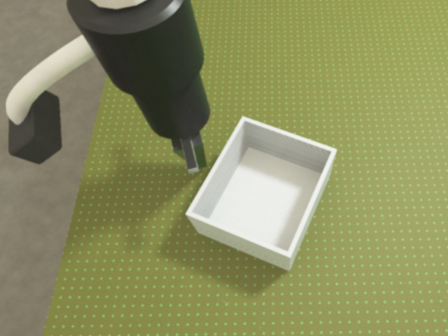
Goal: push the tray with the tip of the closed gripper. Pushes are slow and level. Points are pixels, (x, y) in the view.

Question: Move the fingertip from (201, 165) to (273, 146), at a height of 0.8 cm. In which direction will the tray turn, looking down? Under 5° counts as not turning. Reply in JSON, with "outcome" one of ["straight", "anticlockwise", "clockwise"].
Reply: {"outcome": "clockwise"}
